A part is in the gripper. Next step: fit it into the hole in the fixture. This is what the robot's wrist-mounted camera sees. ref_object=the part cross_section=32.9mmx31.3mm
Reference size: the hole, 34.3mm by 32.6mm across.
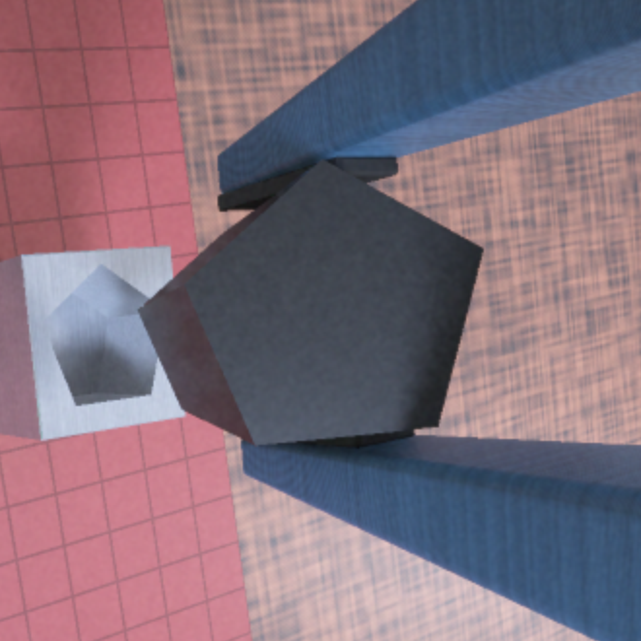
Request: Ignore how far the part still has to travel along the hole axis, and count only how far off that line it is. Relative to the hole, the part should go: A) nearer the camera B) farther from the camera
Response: B
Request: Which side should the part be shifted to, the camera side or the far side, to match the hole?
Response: The far side, 2 mm.
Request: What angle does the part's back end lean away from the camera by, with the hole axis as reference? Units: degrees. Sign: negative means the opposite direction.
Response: -28
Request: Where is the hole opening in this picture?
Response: (108,339)
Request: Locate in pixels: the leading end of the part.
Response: (230,328)
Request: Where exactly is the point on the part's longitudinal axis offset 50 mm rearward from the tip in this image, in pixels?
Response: (318,316)
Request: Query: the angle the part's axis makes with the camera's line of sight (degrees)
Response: 12°
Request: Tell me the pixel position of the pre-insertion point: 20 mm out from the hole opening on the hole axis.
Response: (157,335)
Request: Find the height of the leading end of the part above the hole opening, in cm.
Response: 4.5 cm
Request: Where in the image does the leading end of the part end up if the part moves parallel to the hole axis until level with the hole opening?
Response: (102,340)
